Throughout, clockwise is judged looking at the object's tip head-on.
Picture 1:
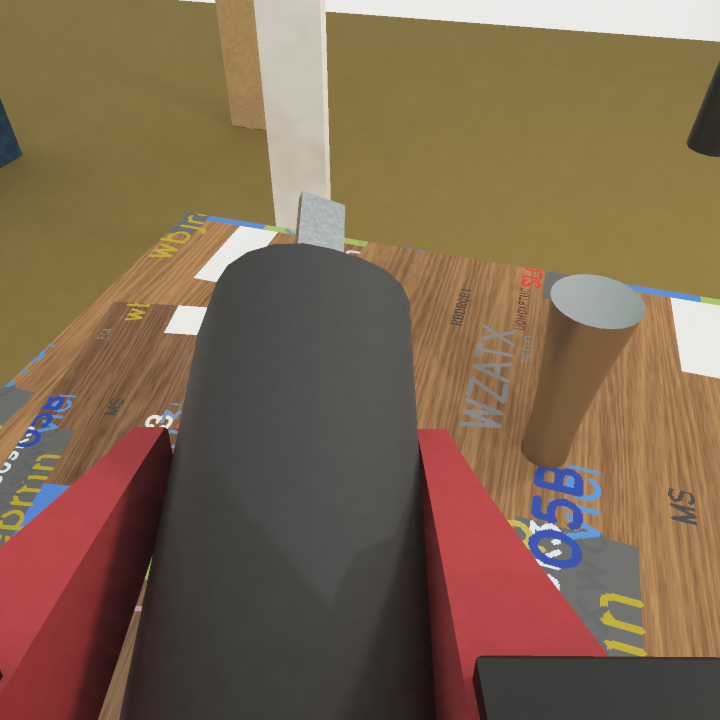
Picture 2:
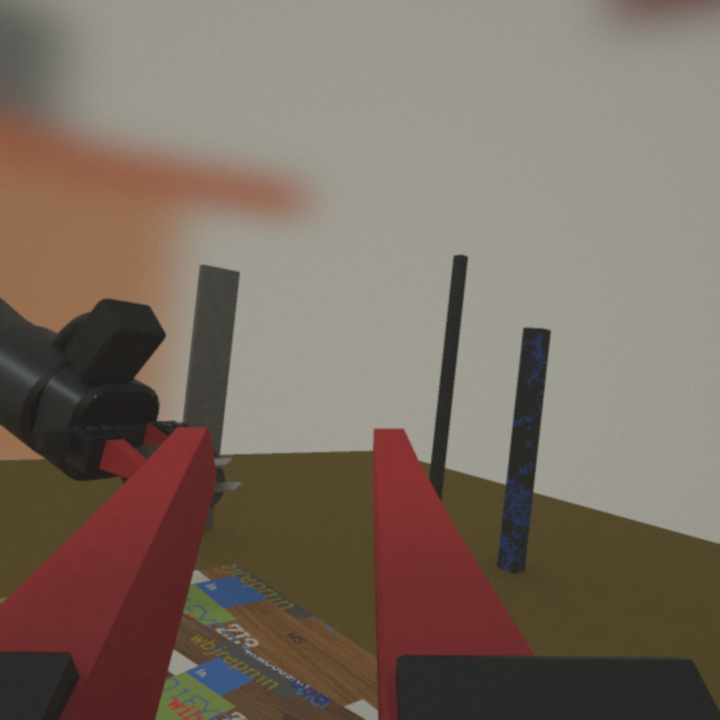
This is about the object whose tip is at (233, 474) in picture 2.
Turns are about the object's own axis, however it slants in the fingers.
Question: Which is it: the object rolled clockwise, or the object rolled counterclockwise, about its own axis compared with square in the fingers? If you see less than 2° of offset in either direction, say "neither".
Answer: Counterclockwise
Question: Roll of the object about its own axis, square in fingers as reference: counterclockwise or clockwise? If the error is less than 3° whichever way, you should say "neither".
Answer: Counterclockwise
